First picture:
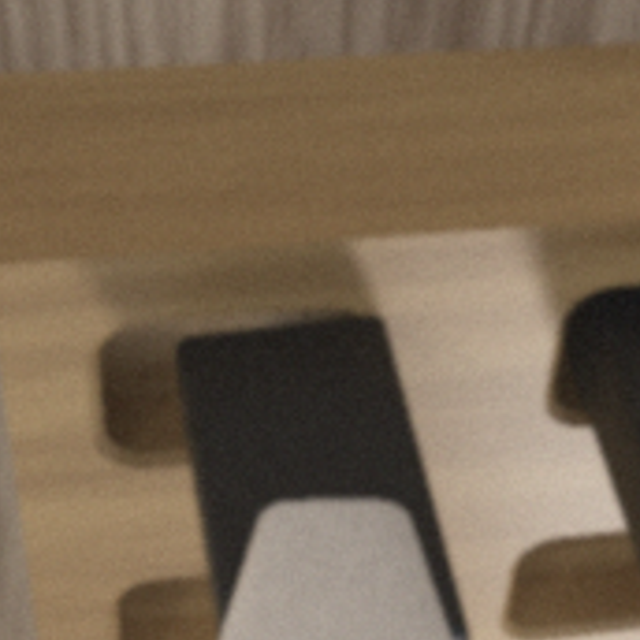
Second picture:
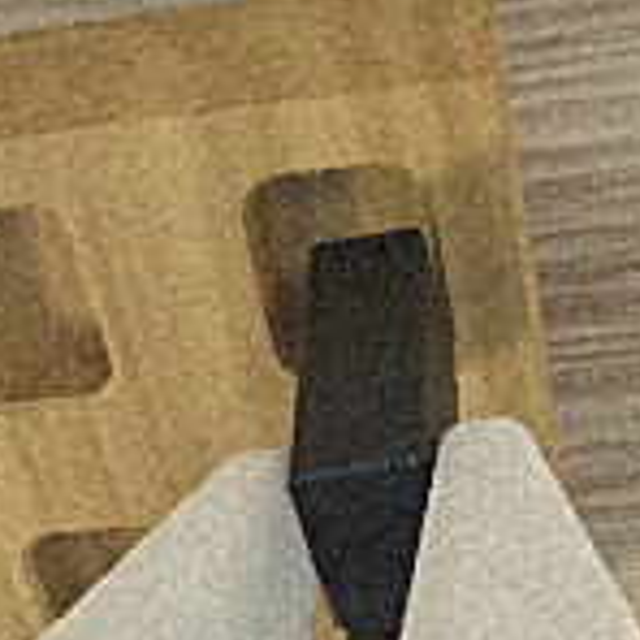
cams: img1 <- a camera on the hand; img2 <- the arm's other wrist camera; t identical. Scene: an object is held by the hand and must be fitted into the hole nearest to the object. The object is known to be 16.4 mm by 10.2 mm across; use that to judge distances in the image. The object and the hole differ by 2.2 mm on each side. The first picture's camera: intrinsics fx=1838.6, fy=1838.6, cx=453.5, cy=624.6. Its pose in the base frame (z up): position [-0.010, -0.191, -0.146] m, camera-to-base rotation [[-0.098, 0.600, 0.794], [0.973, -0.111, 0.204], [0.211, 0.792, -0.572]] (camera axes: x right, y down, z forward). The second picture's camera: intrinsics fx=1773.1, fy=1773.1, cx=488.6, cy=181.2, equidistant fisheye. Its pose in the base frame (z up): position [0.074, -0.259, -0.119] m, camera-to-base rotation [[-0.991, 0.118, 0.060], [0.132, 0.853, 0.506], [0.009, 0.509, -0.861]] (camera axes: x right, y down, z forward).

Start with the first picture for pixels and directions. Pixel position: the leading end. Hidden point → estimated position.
(282, 368)
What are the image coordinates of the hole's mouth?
(234, 390)
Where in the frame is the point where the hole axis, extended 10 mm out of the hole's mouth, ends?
(253, 485)
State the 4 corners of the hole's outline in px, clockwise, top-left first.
(96, 334), (370, 312), (359, 441), (106, 465)
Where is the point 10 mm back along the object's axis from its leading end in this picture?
(302, 460)
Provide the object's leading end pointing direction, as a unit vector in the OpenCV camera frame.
[-0.21, -0.78, 0.59]
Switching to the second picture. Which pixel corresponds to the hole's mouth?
(350, 276)
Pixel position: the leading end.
(384, 310)
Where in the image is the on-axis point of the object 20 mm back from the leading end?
(380, 453)
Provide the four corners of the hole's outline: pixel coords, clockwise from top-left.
(244, 184), (415, 164), (451, 363), (291, 380)
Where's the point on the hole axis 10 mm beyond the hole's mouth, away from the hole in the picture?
(343, 344)
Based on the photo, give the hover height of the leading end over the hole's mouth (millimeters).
0
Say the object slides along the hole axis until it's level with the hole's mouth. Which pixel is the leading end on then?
(384, 308)
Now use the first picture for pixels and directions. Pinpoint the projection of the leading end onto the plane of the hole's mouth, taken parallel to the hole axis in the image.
(281, 365)
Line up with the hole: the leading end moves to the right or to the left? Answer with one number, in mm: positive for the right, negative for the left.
-4
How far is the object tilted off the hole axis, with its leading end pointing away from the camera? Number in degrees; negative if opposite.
2
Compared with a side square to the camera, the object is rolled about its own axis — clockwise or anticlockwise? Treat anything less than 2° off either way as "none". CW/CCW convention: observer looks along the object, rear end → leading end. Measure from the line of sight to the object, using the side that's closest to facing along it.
Clockwise
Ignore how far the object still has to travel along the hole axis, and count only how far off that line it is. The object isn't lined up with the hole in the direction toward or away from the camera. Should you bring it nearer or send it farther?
Farther
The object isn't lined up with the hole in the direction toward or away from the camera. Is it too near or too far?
Too near
